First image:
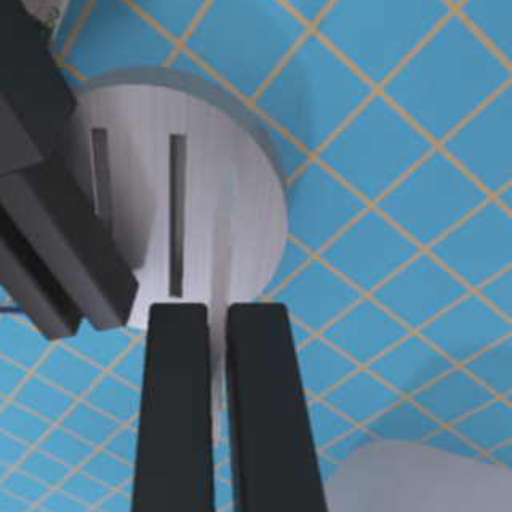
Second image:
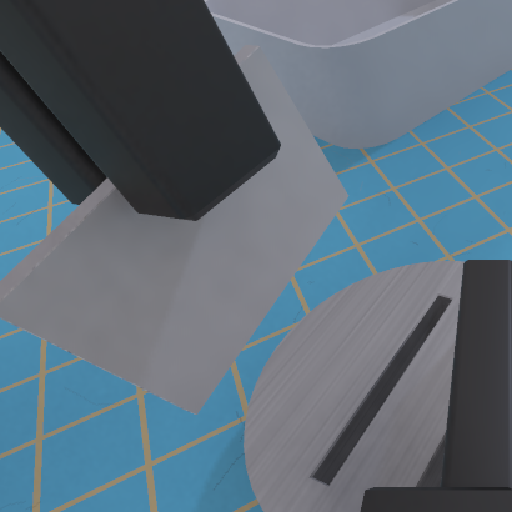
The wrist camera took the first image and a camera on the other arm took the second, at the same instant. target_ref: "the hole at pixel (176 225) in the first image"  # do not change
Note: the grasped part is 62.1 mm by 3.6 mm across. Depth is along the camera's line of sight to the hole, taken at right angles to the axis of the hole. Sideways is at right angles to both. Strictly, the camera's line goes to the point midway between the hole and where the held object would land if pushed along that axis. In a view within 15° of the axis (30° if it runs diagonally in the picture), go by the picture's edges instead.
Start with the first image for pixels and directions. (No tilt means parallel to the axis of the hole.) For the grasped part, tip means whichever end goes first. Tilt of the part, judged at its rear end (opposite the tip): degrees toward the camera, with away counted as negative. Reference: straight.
11°
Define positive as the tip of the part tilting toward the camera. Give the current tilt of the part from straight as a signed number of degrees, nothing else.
-11
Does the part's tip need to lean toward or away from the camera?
It needs to lean toward the camera.
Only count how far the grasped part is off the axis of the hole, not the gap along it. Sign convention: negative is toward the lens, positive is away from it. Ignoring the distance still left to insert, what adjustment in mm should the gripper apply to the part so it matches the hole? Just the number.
9
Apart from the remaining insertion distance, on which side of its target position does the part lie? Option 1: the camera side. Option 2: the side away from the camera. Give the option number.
1
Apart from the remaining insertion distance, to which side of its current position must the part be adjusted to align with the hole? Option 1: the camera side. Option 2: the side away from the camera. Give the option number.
2
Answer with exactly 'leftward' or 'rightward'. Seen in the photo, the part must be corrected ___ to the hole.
leftward
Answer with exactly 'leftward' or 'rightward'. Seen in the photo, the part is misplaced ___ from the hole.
rightward
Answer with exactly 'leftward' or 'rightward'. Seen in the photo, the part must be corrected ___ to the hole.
leftward
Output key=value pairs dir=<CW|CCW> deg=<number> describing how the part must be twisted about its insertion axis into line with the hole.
dir=CW deg=2
